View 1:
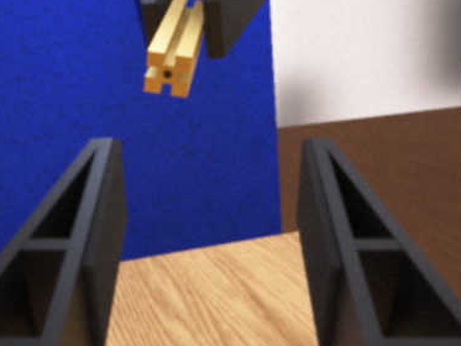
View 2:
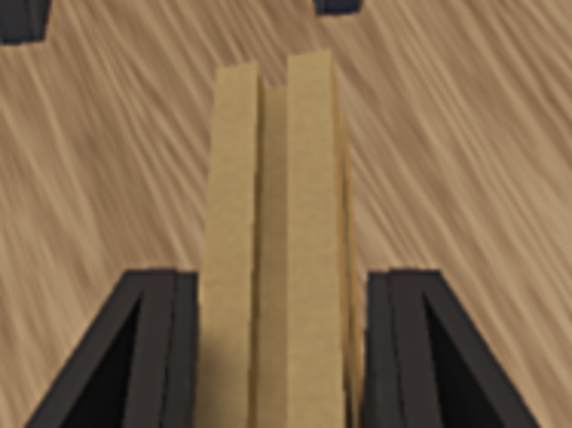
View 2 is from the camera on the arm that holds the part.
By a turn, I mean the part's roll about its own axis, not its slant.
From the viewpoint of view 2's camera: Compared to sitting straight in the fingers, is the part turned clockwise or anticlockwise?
anticlockwise

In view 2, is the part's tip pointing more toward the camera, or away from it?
away

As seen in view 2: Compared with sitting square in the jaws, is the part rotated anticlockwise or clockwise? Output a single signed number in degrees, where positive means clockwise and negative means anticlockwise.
-12

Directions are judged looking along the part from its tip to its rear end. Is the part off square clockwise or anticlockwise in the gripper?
clockwise
